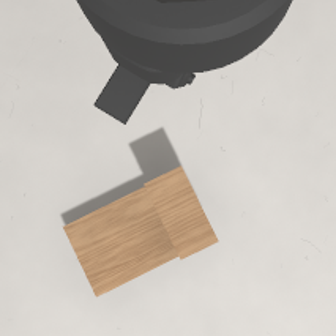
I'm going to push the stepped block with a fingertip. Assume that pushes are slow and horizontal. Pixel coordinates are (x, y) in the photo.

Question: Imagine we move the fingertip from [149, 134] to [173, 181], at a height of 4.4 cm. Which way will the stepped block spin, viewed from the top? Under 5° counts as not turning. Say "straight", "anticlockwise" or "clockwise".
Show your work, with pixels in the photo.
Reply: In the photo, it goes mostly down.
The center of mass is at [156, 223].
The push's line passes right of the center of mass.
Pushing down, right of the center of mass, turns it clockwise.
Answer: clockwise
